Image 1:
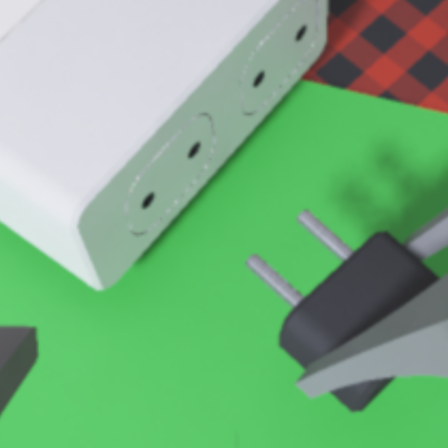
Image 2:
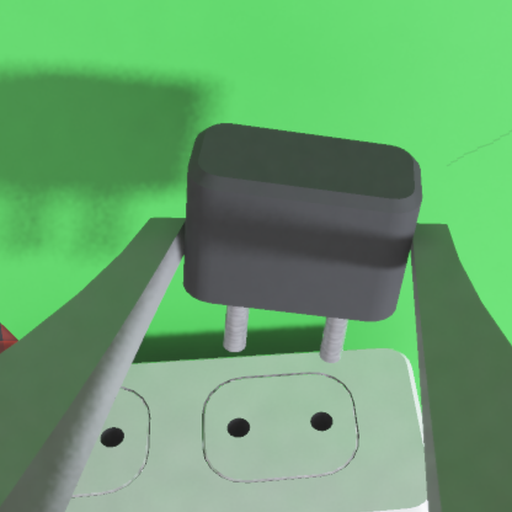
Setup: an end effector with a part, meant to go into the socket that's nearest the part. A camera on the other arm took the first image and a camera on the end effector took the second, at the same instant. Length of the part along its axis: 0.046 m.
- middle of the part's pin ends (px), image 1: (275, 236)
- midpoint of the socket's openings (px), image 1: (171, 175)
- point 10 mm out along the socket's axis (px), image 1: (201, 195)
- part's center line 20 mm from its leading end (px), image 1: (333, 288)
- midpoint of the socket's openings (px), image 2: (280, 424)
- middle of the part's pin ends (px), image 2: (282, 351)
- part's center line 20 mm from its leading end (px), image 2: (292, 276)
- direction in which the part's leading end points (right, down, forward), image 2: [-0.16, 0.77, 0.62]
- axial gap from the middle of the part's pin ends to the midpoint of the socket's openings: 34.9 mm
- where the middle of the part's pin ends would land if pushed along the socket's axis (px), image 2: (282, 447)
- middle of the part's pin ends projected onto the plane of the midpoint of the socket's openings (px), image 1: (168, 163)
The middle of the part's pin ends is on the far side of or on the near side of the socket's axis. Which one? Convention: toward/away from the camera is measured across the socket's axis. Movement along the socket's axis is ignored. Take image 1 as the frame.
near side
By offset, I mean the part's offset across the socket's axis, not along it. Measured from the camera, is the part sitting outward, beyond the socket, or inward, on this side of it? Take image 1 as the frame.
Inward
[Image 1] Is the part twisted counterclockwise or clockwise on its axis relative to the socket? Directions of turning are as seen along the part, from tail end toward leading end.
clockwise
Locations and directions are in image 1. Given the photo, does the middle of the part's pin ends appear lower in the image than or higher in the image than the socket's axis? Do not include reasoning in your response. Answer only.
higher
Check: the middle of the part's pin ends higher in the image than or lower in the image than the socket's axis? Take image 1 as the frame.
higher
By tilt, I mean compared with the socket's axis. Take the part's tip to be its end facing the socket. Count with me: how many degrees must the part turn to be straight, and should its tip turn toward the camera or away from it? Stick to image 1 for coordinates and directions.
3 degrees, away from the camera.
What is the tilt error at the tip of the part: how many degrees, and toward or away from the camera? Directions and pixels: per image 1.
3° toward the camera
